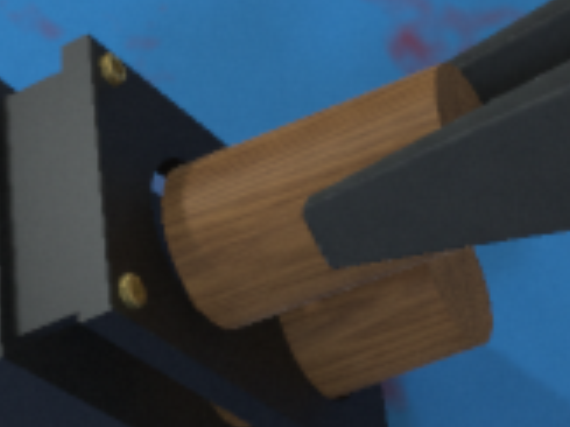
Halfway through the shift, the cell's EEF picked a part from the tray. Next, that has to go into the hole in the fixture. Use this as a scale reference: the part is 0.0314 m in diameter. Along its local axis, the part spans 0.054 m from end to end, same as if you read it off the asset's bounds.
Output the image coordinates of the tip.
[207, 247]
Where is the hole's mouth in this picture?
[202, 241]
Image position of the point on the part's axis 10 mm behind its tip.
[254, 230]
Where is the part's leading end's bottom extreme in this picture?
[238, 327]
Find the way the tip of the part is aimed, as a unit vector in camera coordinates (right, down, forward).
[-0.86, 0.32, 0.40]
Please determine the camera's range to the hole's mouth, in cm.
34.3 cm
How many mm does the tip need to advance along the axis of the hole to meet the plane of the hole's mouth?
2.1 mm
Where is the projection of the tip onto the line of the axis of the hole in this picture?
[212, 237]
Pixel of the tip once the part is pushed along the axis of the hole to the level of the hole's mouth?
[198, 251]
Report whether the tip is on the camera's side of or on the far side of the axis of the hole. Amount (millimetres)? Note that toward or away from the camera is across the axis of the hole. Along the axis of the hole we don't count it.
3.5 mm to the camera's side
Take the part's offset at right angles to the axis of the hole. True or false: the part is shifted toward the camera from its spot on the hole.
True
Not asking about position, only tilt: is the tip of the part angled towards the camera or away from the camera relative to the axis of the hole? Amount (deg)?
1 degree towards
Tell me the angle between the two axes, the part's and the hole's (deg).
2
